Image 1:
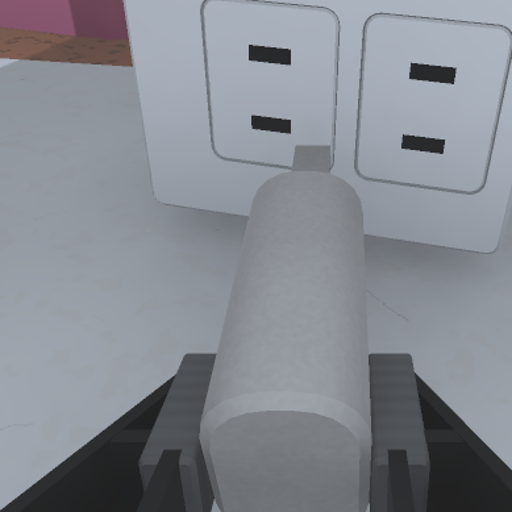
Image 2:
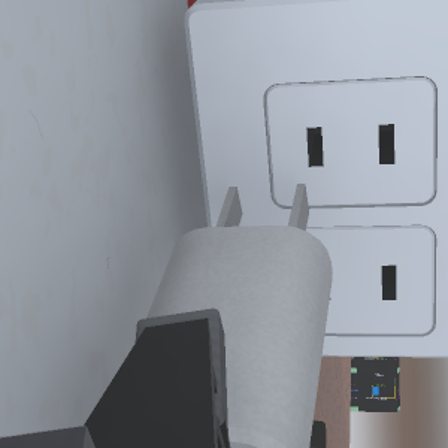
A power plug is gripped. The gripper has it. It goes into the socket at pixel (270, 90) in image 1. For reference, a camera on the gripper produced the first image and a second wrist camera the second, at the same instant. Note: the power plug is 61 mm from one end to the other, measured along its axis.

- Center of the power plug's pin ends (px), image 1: (314, 178)
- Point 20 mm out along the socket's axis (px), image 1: (229, 134)
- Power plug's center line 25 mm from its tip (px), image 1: (307, 262)
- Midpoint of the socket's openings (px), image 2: (350, 145)
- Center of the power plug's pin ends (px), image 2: (269, 198)
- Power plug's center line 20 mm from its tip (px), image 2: (251, 267)
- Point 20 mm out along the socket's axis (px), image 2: (348, 188)
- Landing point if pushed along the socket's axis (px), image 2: (270, 193)
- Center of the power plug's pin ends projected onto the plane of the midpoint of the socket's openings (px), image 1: (316, 173)
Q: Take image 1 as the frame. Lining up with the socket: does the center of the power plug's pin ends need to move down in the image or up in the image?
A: Up
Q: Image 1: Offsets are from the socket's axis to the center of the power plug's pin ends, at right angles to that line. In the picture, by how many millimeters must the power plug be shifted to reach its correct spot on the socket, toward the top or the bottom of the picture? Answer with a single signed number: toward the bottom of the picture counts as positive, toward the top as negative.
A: -15.6 mm
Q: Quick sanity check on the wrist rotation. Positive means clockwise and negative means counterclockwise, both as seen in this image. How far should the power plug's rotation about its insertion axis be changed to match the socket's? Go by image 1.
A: 3°
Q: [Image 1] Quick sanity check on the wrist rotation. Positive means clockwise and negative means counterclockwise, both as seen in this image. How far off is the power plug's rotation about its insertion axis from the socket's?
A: -3°
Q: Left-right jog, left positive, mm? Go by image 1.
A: 8.1 mm
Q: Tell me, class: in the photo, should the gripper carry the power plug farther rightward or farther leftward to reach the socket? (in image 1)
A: It should carry it farther leftward.
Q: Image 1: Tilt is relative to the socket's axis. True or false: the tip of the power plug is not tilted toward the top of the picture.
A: False
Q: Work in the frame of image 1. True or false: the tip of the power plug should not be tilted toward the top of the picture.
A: True
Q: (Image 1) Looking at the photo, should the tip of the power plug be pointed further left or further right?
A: It should be pointed further right.
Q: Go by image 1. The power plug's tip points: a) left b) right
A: a
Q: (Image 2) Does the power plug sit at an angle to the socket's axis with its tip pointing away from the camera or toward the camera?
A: Toward
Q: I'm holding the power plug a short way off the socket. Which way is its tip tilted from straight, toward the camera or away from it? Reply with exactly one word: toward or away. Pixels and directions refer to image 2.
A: toward
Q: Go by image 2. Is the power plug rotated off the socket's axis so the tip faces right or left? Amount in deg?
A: Right, 1 deg
